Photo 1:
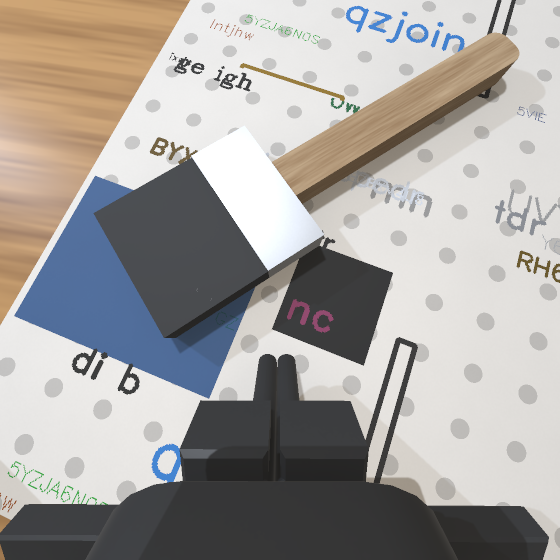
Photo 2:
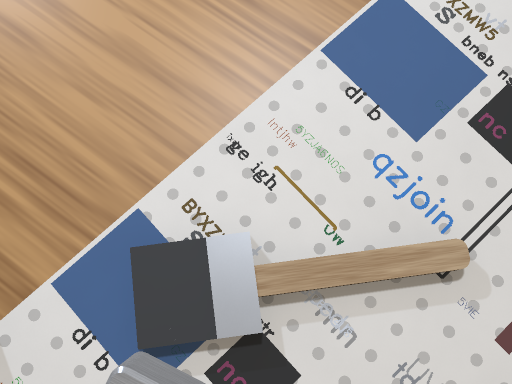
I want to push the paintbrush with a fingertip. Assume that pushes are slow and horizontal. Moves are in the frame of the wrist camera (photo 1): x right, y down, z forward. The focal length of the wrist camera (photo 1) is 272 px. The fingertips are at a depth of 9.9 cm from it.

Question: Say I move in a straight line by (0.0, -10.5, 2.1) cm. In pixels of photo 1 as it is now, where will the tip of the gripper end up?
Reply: (278, 126)

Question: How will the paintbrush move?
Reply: It slides, and turns clockwise by about 15° (seen from above).

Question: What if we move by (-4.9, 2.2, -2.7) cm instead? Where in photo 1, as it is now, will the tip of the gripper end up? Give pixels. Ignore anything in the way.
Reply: (91, 503)
